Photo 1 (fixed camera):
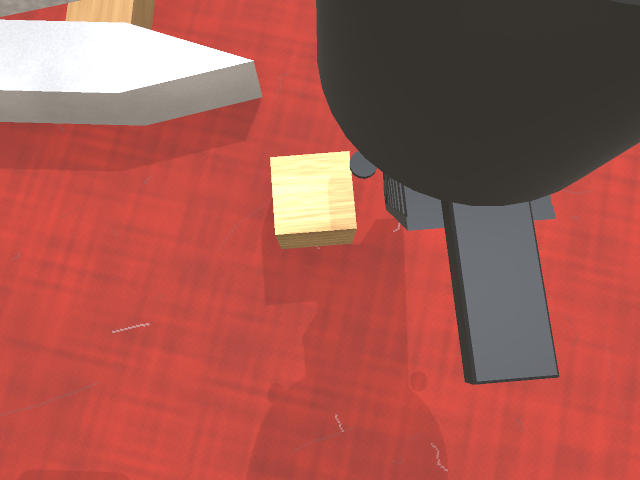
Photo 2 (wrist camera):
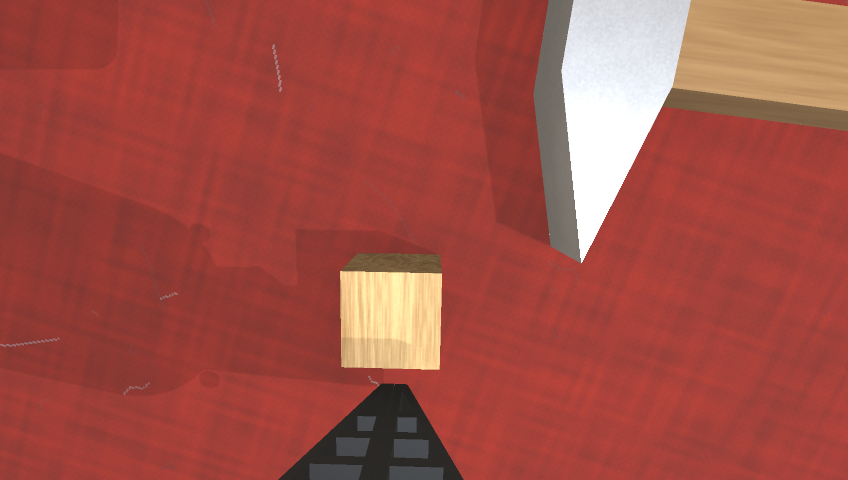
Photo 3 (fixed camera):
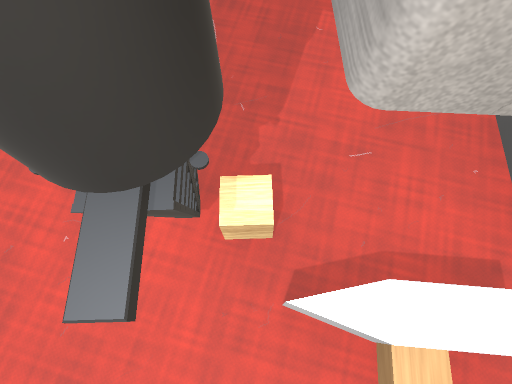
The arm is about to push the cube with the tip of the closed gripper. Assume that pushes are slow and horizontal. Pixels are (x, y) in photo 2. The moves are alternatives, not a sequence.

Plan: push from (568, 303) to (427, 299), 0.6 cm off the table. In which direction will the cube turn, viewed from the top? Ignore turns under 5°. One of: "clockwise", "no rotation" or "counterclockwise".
no rotation

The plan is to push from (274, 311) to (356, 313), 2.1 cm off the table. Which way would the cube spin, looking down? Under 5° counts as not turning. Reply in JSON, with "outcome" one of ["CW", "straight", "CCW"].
{"outcome": "straight"}

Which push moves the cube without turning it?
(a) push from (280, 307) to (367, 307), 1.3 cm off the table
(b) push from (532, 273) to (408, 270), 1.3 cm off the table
(a)

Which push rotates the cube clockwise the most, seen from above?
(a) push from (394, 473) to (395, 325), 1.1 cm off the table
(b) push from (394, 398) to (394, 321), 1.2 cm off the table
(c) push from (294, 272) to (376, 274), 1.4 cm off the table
(c)

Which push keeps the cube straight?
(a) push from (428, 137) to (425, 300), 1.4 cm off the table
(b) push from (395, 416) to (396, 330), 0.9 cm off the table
(b)
